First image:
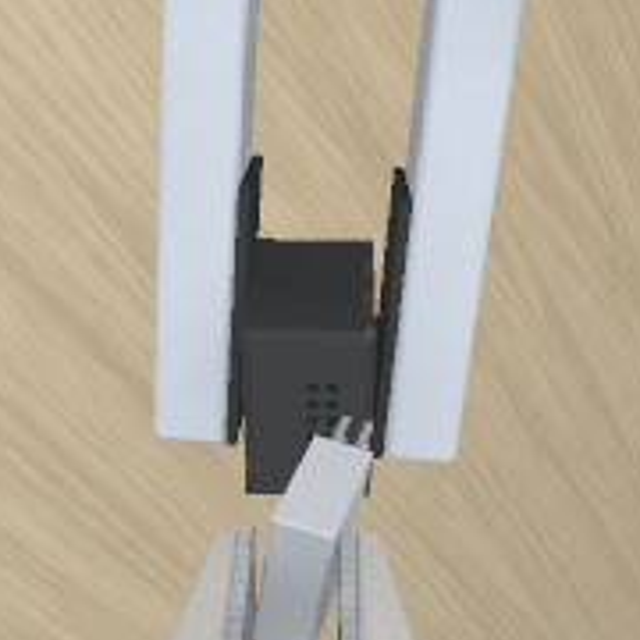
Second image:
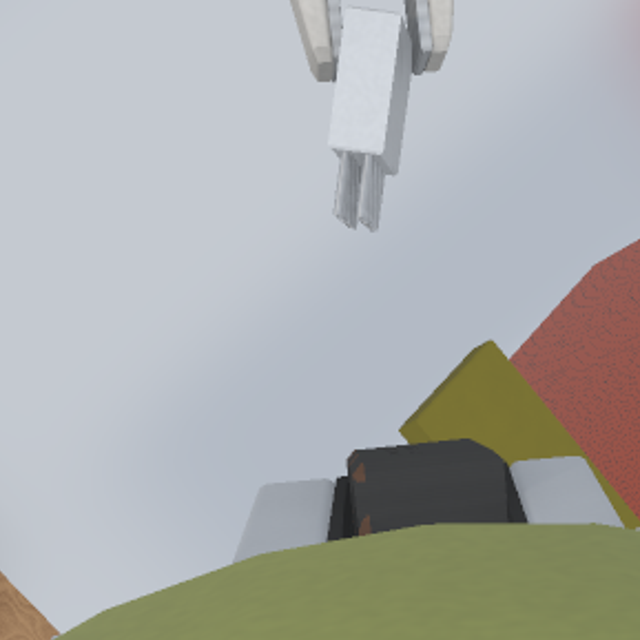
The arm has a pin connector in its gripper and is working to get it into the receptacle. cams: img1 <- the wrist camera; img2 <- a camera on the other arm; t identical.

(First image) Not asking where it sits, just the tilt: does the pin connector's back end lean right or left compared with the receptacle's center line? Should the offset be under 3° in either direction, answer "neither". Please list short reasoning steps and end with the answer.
Leading end at (347,470)
20 mm back along its center line: (296,581)
If it were straight, that would be at (346,586)
The difference has a component of 50.2 px left
At about 10.52 px/mm, that's 50.2 / 10.52 = 4.8 mm
Its back end leans asin(4.8 / 20) = 14° that way, so its leading end points right
Final answer: Left

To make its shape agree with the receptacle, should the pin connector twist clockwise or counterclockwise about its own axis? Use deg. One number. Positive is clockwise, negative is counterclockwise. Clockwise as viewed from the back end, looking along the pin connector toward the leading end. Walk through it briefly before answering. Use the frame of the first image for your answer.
Across its leading end, its midline runs from (331,466) to (362,475)
Matched to the receptacle, that would run from (331,468) to (362,473)
So it's rolled about 9° clockwise
Final answer: -9

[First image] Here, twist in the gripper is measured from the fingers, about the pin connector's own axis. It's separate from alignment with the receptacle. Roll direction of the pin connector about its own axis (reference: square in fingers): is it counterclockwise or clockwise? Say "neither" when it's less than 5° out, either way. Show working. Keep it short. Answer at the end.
Across its leading end, its midline runs from (331,466) to (362,475)
Square in the fingers, that would run from (331,468) to (362,473)
So it's rolled about 9° clockwise
Final answer: Clockwise

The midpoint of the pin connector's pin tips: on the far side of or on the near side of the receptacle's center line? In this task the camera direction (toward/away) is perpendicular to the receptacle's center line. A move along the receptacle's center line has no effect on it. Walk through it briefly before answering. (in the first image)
The first image: leading end at (347,470), receptacle at (322,430)
The second image: leading end at (356,223), receptacle at (402,450)
Let g be the gap along the axis, d the offset away from the first image's camera, and s the offset to the right in the first image
s ≈ 3.2 mm
In the first image it looks 4.3 mm out along the axis: 0.52 g + 0.85 d - 0.02 s = 4.3
In the second image it looks 26.2 mm out along the axis: 1.0 g + 0.07 d = 26.2
Solving: g = 27.0 mm, d = -11.4 mm
Final answer: Near side

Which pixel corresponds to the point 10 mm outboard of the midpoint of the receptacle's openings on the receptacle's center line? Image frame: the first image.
(320,470)

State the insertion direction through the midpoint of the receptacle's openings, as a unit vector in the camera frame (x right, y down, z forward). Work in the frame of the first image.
[0.02, -0.57, 0.82]

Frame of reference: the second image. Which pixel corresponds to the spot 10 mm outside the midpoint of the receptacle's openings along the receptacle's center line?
(394,369)

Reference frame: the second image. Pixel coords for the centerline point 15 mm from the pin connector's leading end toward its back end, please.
(373,89)

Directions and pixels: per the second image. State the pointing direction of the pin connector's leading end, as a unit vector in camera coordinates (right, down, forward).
[-0.14, 0.98, 0.12]

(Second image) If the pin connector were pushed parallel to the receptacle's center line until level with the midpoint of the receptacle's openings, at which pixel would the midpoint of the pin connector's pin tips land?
(381,459)

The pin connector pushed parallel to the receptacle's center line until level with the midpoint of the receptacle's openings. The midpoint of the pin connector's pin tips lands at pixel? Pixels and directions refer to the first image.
(348,355)
